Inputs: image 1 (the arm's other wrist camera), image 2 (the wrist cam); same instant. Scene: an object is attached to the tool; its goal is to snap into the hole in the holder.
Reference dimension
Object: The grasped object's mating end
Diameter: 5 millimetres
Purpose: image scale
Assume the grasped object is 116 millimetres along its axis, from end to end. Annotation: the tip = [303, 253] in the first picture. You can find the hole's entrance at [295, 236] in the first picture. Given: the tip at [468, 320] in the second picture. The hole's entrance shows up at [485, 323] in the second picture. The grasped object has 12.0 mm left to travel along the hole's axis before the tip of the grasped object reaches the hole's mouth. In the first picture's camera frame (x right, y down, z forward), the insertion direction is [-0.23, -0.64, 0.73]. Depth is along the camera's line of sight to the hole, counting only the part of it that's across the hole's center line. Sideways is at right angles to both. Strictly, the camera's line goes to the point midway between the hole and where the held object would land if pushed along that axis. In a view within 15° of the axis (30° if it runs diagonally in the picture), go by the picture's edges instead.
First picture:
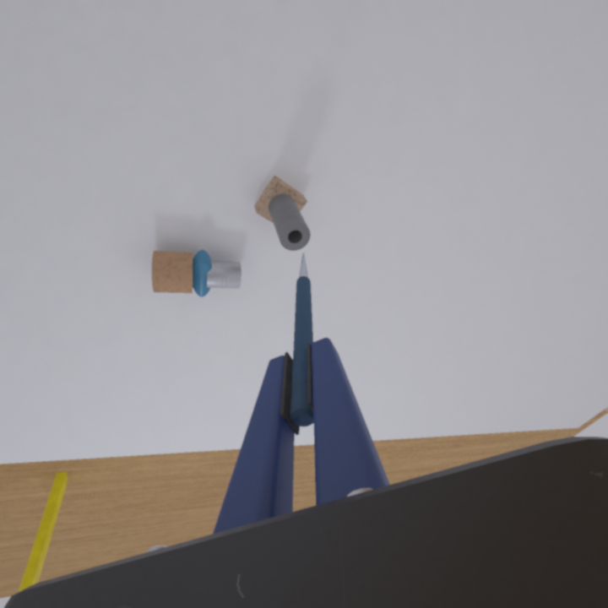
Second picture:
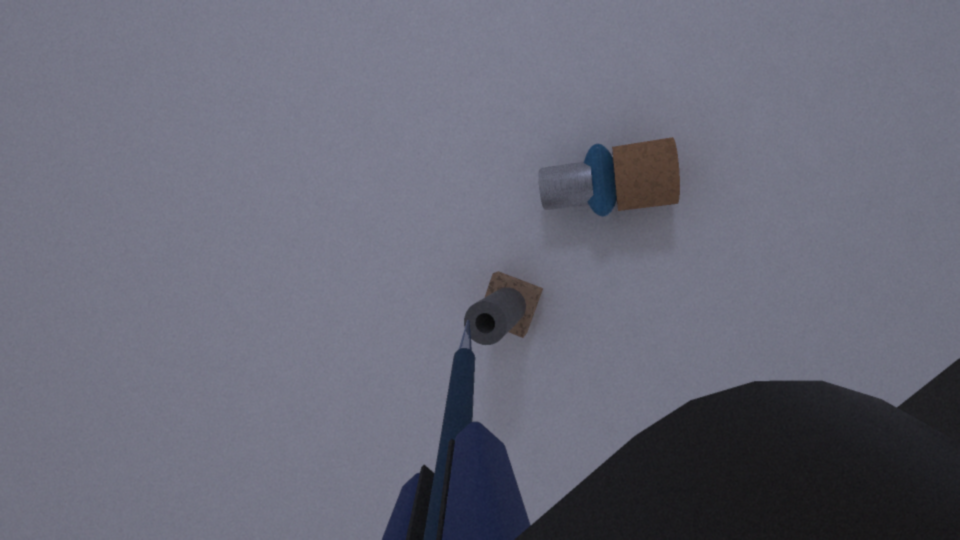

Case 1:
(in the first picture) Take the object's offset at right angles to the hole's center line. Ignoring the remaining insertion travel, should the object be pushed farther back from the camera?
No.
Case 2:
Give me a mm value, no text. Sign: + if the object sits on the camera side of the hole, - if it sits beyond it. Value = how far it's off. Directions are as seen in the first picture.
-5
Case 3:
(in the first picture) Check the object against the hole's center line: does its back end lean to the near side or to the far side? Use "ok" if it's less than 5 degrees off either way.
Near side
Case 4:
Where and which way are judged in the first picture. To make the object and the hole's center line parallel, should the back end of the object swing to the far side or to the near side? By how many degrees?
15 degrees to the far side
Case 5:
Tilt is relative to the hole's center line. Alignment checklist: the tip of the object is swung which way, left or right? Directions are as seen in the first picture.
right
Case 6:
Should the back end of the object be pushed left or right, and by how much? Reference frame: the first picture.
Right, 9°
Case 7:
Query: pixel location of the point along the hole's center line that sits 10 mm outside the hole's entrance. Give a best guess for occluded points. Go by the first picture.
[298, 245]
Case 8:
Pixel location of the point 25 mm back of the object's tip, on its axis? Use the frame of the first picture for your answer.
[303, 271]
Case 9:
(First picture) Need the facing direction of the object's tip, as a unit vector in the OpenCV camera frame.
[0.00, -0.51, 0.86]
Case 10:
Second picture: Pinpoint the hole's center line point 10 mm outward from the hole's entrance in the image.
[478, 328]
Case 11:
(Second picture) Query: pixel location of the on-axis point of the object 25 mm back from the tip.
[465, 344]
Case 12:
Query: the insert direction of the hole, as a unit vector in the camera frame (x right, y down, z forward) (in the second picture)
[0.27, -0.10, 0.96]
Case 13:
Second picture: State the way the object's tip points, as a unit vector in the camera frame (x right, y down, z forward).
[0.00, -0.20, 0.98]
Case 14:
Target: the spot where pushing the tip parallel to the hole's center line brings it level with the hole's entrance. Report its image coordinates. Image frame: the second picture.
[477, 314]
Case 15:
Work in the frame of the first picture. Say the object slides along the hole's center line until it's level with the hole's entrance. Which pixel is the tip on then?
[298, 242]
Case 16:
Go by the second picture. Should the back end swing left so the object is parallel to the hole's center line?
Yes
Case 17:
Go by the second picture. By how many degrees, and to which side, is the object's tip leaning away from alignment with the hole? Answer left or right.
16 degrees, left
